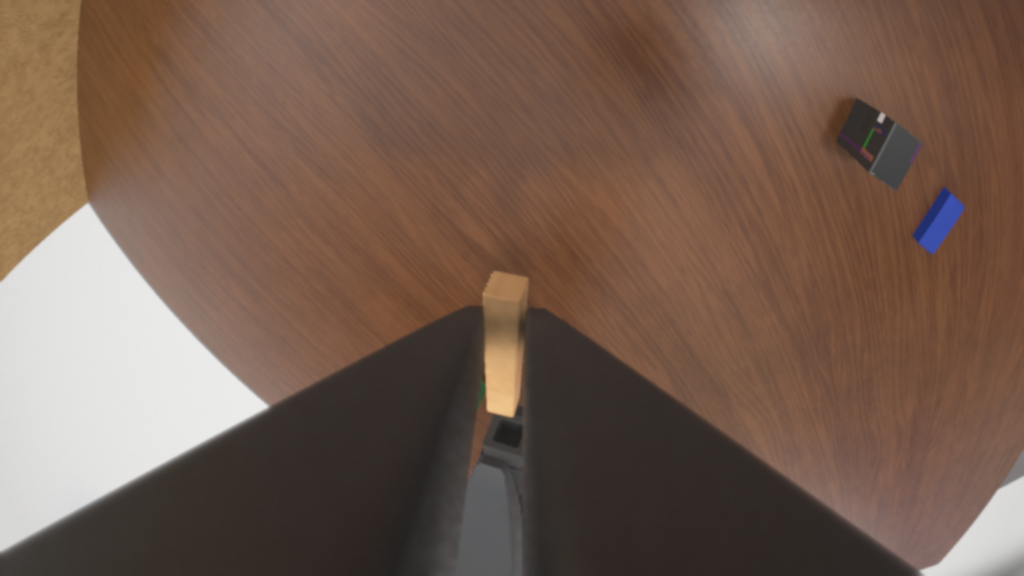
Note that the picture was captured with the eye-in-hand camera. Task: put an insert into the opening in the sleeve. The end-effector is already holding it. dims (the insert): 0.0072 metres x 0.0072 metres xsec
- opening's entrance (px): (509, 432)
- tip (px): (503, 403)
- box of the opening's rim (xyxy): [492, 417, 526, 447]
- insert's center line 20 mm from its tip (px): (504, 359)
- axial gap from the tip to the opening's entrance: 18 mm
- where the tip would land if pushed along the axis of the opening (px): (503, 431)
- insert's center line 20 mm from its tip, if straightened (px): (503, 360)
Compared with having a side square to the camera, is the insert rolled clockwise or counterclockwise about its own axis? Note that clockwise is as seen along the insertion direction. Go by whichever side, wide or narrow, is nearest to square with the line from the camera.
clockwise
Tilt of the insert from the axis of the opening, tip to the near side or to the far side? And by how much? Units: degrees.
1.2° to the near side
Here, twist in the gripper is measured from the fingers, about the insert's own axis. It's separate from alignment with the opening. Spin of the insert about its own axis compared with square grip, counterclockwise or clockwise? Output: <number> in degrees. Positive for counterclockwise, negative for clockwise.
-13.2
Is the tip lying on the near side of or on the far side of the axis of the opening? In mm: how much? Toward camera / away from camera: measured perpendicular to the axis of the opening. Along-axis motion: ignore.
0 mm
